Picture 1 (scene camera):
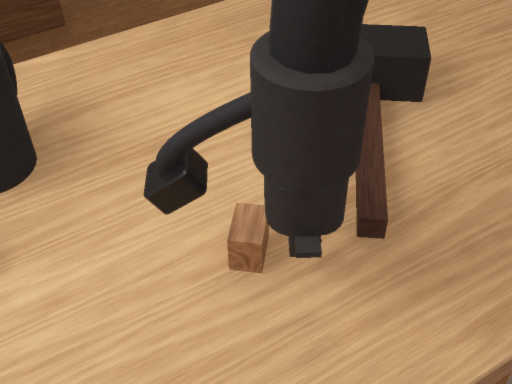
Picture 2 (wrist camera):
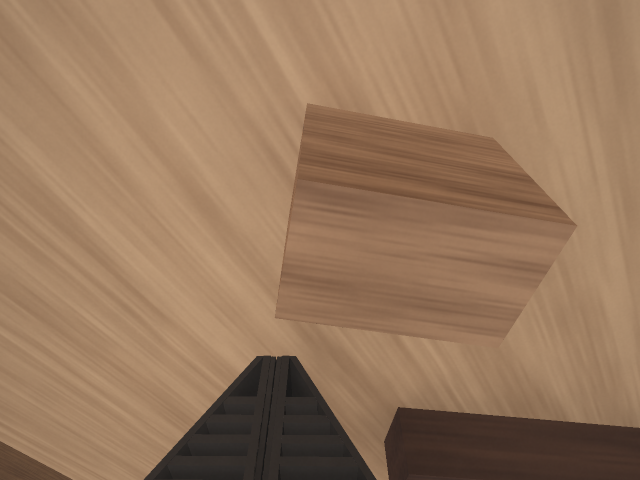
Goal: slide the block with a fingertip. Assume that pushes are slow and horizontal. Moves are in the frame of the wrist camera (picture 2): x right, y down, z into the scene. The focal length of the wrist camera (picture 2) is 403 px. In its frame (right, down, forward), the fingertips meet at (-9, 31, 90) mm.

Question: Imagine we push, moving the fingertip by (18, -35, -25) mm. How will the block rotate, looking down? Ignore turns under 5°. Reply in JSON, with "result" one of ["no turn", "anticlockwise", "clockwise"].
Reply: {"result": "clockwise"}

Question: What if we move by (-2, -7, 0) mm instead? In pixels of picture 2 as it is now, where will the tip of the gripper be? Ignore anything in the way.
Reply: (268, 348)

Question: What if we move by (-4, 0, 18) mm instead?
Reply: (269, 355)

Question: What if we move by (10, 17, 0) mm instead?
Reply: (325, 453)

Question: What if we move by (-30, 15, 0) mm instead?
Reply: (145, 446)

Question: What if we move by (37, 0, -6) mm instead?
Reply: (454, 389)
